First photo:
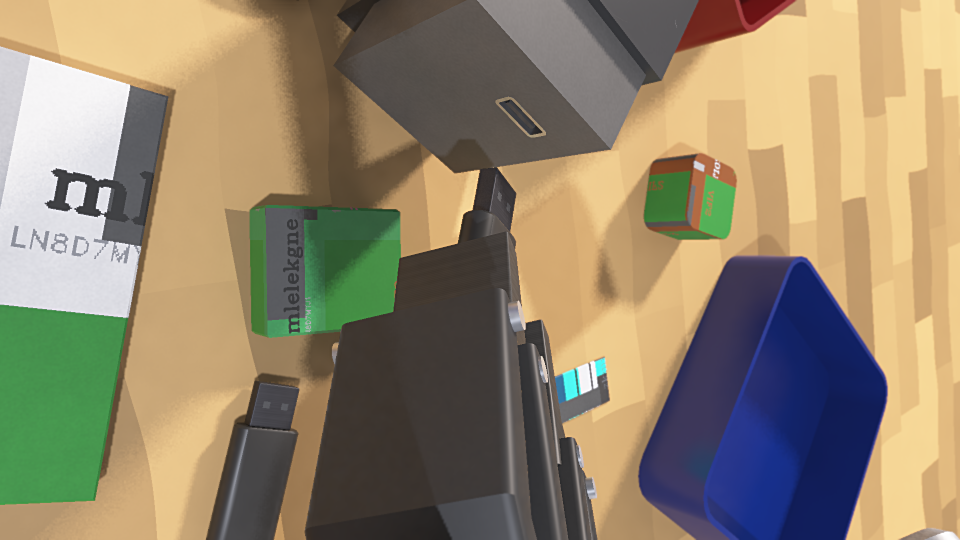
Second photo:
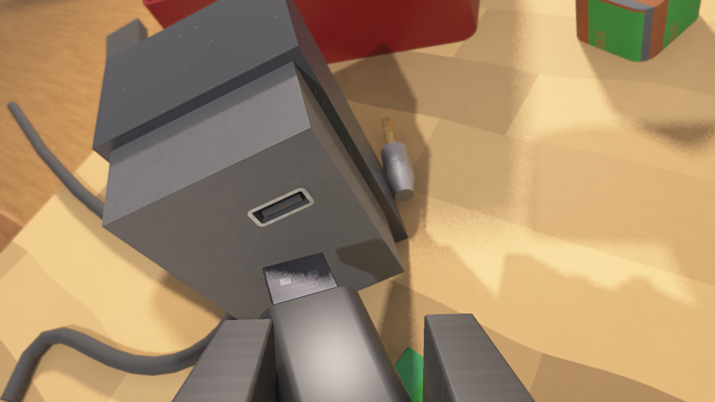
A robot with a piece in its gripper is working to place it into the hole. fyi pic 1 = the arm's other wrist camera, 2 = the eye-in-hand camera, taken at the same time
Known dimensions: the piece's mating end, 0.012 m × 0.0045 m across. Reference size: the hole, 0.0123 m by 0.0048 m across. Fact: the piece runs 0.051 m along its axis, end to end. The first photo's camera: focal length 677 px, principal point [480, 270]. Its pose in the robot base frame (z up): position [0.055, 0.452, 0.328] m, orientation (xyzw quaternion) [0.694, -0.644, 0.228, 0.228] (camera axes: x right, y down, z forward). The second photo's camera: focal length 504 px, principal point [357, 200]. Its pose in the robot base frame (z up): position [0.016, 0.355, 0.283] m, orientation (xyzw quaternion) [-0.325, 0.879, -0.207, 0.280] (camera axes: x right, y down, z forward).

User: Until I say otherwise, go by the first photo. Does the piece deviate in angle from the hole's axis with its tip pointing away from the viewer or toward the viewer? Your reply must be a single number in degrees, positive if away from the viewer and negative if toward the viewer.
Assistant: 5
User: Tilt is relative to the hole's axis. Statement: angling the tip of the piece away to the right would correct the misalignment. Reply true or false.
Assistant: true
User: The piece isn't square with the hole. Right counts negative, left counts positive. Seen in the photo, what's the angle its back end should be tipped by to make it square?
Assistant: 16°
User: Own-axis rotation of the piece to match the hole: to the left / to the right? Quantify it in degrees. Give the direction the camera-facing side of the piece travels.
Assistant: 23 degrees left
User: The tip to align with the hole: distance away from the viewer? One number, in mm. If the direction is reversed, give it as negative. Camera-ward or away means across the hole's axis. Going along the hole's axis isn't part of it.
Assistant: 1.3
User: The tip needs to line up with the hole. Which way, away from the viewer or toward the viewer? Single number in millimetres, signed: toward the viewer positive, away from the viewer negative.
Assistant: -1.3
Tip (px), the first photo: [498, 180]
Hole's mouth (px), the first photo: [521, 117]
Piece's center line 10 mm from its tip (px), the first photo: [492, 219]
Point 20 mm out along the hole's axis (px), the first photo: [485, 184]
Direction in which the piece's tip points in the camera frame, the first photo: [0.16, -0.92, 0.36]
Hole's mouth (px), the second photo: [281, 207]
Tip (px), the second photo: [294, 267]
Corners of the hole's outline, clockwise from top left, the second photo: [251, 213], [300, 190], [310, 202], [262, 224]
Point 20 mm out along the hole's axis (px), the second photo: [294, 283]
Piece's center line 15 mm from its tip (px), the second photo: [313, 321]
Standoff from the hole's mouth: 18.2 mm
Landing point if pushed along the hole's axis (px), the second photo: [281, 199]
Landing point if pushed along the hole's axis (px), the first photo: [530, 119]
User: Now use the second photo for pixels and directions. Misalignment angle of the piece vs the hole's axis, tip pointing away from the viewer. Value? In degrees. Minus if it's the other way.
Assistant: 15
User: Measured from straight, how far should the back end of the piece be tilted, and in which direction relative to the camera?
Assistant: 15°, away from the camera
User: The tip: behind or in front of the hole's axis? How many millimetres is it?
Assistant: 2.6 mm in front
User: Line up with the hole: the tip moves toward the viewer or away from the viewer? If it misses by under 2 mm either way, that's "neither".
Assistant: Away
